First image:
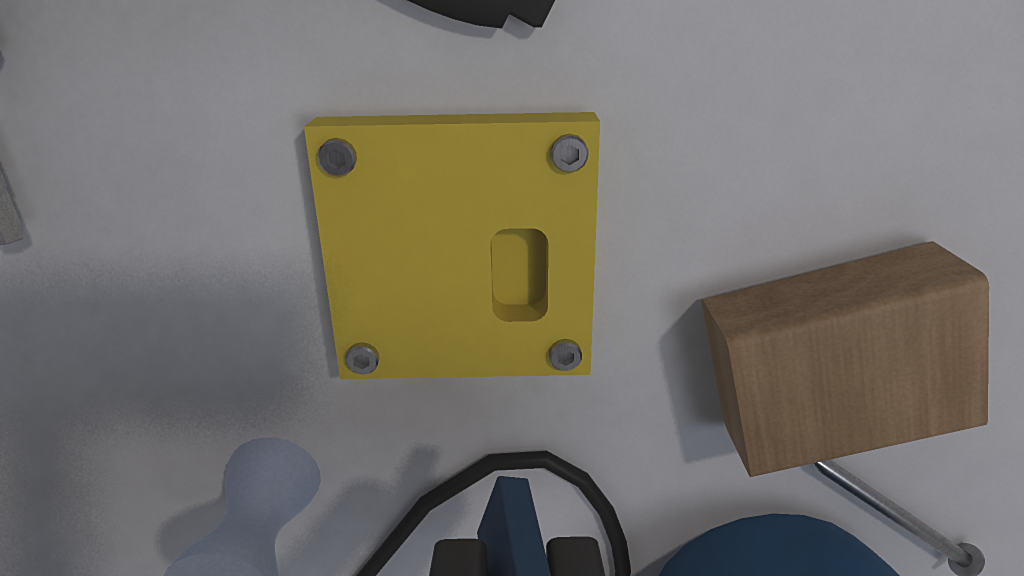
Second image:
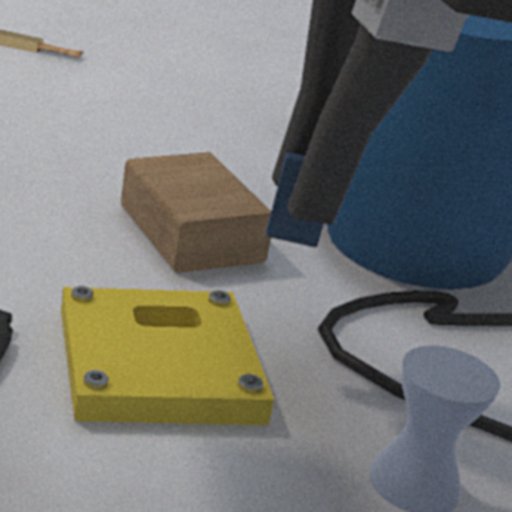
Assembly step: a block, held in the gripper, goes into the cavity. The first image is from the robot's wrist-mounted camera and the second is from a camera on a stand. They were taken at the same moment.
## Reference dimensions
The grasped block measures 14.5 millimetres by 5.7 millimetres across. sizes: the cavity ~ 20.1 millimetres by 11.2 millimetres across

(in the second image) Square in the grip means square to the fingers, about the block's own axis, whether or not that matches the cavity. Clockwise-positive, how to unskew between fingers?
-17.1°
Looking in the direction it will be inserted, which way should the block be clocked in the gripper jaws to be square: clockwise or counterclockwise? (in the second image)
Counterclockwise
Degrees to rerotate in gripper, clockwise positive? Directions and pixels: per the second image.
-17.1°
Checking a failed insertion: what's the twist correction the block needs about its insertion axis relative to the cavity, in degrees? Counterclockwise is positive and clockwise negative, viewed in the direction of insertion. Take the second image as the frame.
16.7°
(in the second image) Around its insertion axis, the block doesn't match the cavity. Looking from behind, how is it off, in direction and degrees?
Clockwise by 16.7°
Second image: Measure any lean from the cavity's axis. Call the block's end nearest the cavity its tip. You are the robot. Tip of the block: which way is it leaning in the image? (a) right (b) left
b
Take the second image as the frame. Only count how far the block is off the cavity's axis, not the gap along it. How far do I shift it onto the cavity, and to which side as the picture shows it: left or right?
31 mm to the left
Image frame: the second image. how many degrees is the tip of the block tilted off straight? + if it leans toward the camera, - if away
+9.8°
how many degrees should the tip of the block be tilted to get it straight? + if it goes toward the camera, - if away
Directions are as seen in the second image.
-9.8°
